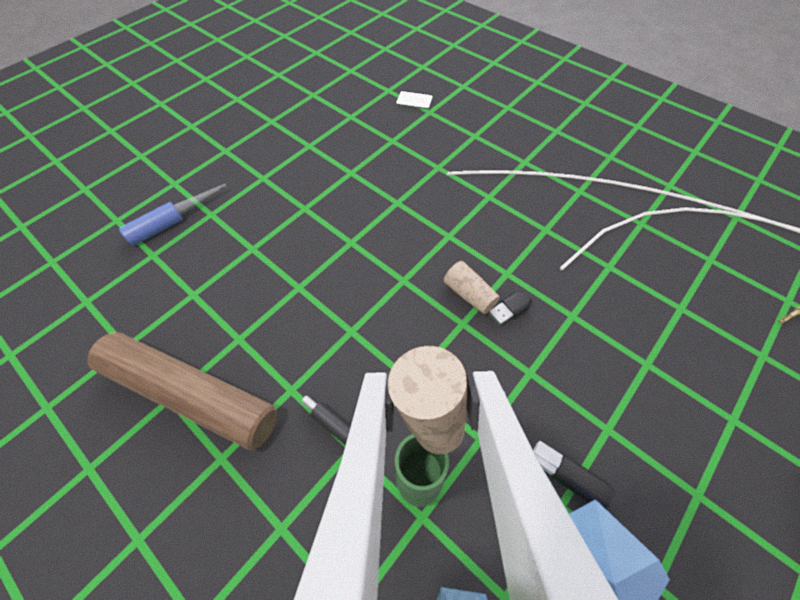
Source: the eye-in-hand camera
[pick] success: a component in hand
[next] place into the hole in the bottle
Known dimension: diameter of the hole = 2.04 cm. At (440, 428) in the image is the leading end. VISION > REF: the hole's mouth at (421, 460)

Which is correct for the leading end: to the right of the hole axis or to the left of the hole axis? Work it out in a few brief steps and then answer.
Leading end at (440, 428), hole at (421, 460)
Gap along the axis ≈ 43.9 mm
Pushed straight in, it lands at (434, 451)
Its miss has a component of 12.7 px to the right
Scale that way ≈ 2.31 px/mm
Offset = 12.7 / 2.31 = 5.5 mm
=> Right

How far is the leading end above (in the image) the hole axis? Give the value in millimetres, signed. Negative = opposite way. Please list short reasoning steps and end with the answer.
Leading end at (440, 428), hole at (421, 460)
Gap along the axis ≈ 43.9 mm
Pushed straight in, it lands at (434, 451)
Its miss has a component of 8.9 px toward the top of the picture
Scale that way ≈ 2.46 px/mm
Offset = 8.9 / 2.46 = 3.6 mm
=> 3.6

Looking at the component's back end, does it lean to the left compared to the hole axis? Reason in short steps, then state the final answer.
Leading end at (440, 428)
30 mm back along its center line: (430, 393)
If it were straight, that would be at (446, 404)
The difference has a component of 15.3 px to the left
At about 3.55 px/mm, that's 15.3 / 3.55 = 4.3 mm
Its back end leans asin(4.3 / 30) = 8° that way, so its leading end points to the right
=> Yes

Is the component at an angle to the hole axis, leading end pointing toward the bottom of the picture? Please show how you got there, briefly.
Leading end at (440, 428)
30 mm back along its center line: (430, 393)
If it were straight, that would be at (446, 404)
The difference has a component of 12.1 px toward the top of the picture
At about 3.51 px/mm, that's 12.1 / 3.51 = 3.4 mm
Its back end leans asin(3.4 / 30) = 7° that way, so its leading end points toward the bottom of the picture
=> Yes

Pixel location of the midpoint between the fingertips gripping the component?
(429, 384)

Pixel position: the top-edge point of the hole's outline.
(421, 435)

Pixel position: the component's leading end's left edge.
(415, 430)

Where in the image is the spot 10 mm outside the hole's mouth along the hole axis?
(422, 456)

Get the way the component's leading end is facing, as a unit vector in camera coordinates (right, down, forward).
[0.16, 0.60, 0.79]
